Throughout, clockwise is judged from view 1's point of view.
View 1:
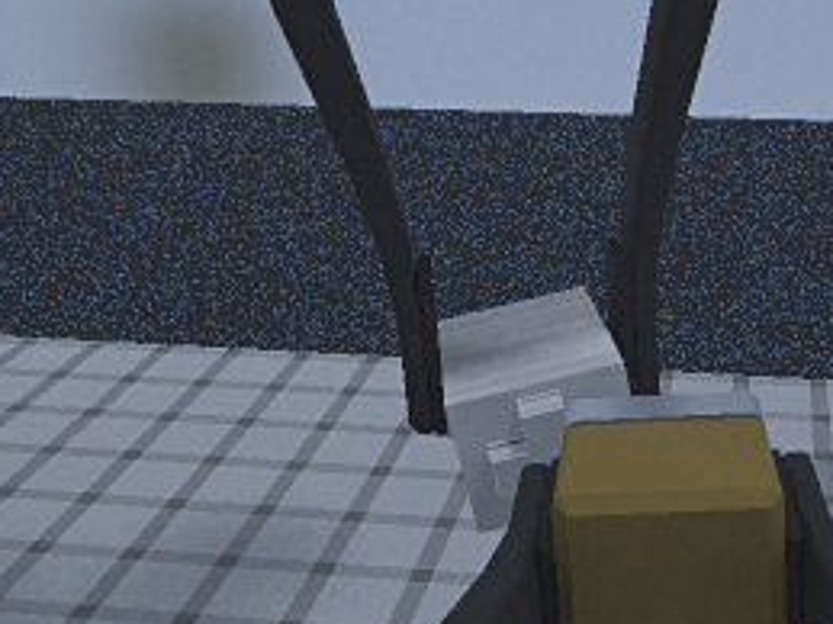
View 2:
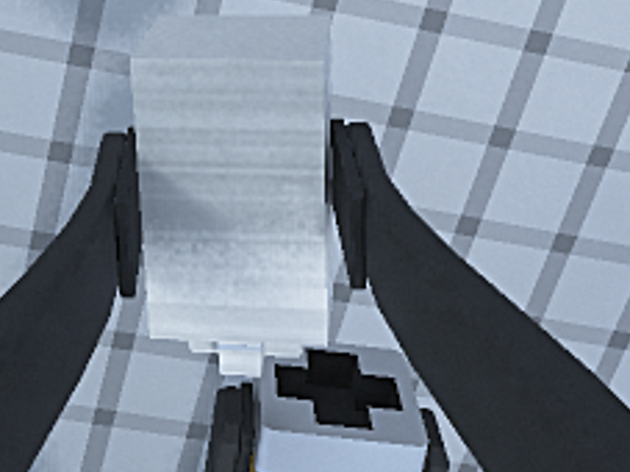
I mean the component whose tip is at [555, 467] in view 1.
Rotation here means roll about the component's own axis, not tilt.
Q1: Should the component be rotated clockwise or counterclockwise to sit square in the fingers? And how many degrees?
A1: 8 deg clockwise
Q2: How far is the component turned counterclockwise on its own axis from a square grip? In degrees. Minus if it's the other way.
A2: +8
